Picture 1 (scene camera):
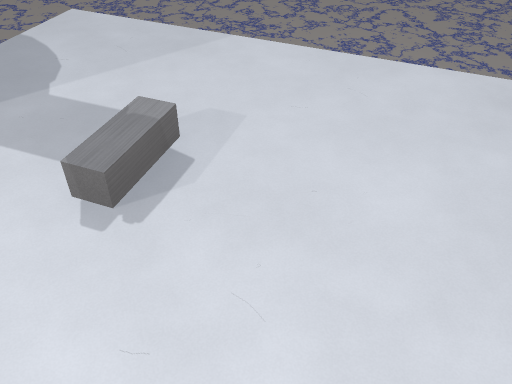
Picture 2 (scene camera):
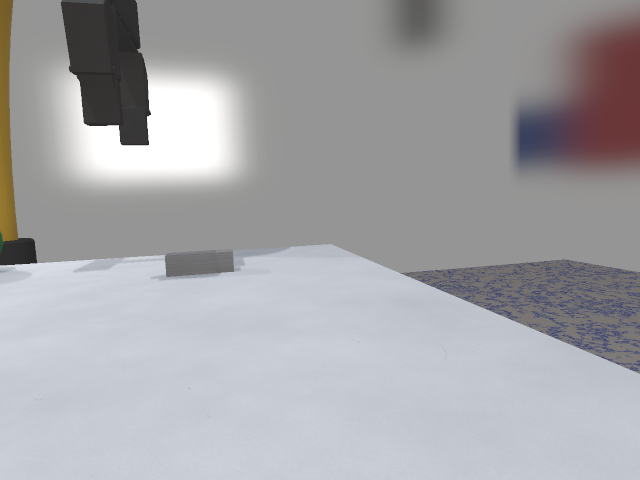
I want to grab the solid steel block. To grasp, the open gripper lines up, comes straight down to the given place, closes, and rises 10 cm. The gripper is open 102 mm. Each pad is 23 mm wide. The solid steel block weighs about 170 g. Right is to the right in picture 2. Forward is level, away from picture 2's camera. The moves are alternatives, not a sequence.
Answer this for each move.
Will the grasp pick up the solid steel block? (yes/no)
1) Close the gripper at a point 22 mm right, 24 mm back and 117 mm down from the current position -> no
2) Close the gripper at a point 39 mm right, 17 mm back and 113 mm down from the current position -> yes
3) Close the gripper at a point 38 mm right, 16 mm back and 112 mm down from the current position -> yes
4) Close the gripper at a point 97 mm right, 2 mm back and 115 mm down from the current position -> yes
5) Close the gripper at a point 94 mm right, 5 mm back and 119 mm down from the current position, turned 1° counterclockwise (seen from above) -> yes
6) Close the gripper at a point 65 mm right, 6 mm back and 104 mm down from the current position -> no
